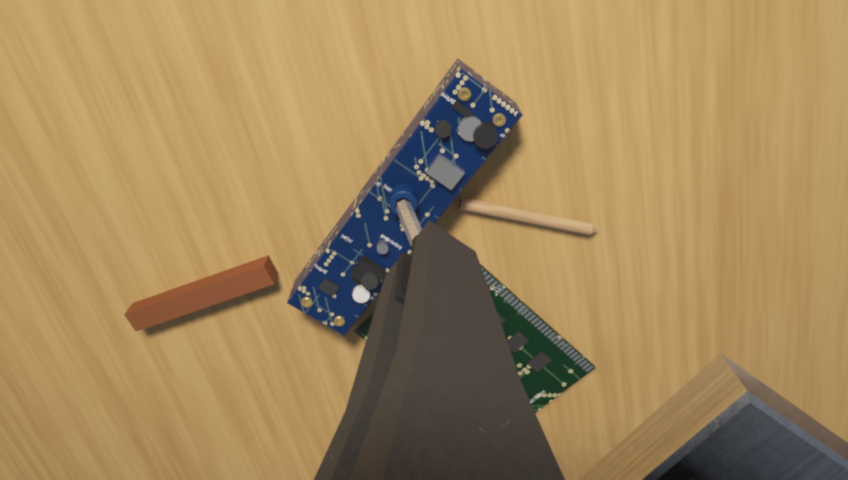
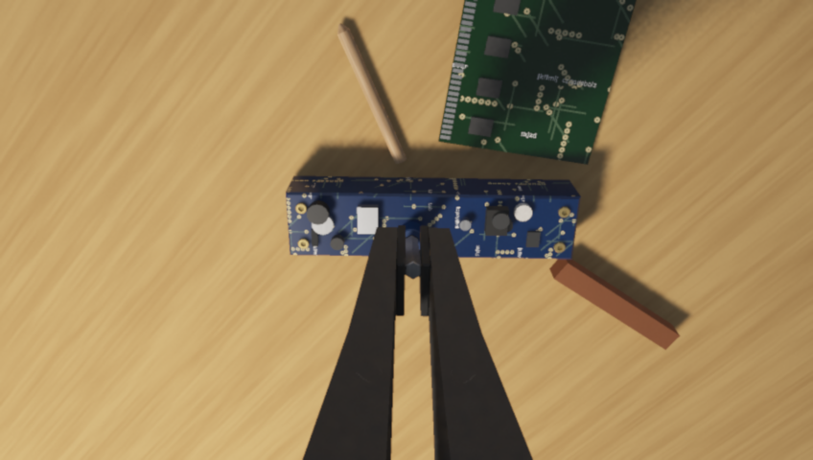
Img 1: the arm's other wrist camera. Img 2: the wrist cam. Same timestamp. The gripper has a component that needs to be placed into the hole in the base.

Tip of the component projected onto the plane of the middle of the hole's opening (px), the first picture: (403, 204)
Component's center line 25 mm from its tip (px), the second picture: (412, 254)
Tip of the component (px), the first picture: (403, 205)
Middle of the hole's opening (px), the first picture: (403, 204)
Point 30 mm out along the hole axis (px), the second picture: (411, 284)
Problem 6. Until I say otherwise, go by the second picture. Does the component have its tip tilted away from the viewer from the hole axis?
Yes
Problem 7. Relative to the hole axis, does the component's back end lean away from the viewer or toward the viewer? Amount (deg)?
Toward, 17.3°
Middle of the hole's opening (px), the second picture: (411, 241)
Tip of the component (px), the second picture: (411, 242)
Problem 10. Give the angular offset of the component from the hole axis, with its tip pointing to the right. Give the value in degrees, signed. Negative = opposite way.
-0.4
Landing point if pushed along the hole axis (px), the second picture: (411, 241)
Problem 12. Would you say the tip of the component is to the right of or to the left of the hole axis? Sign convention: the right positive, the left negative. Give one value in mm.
0
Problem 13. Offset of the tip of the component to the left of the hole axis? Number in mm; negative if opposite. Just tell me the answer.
0
